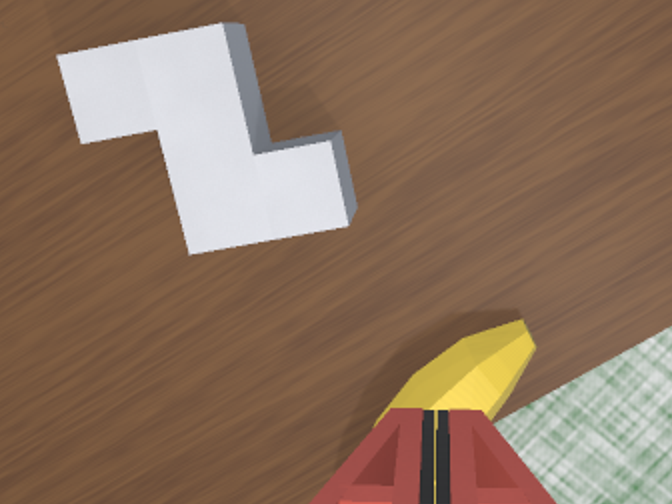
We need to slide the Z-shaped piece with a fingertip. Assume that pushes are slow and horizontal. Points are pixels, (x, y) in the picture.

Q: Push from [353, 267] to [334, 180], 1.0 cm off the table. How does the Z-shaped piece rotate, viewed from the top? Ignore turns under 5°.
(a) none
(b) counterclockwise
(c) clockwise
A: b

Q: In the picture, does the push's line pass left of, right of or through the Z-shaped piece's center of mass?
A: Right of it

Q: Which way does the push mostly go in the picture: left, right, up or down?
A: up
